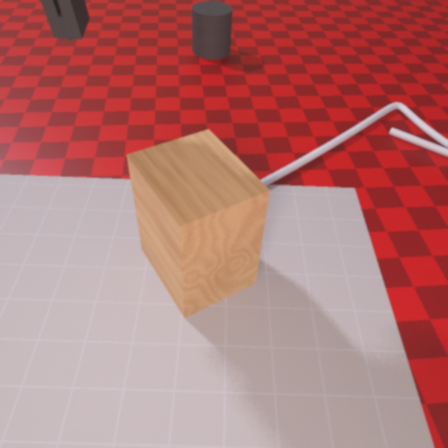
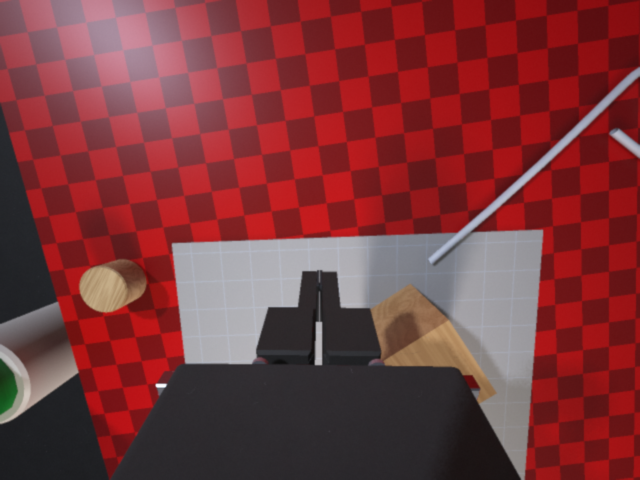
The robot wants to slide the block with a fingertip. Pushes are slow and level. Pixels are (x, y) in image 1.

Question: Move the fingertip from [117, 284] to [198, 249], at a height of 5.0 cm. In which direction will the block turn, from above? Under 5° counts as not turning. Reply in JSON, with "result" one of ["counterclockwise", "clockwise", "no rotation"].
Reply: {"result": "counterclockwise"}
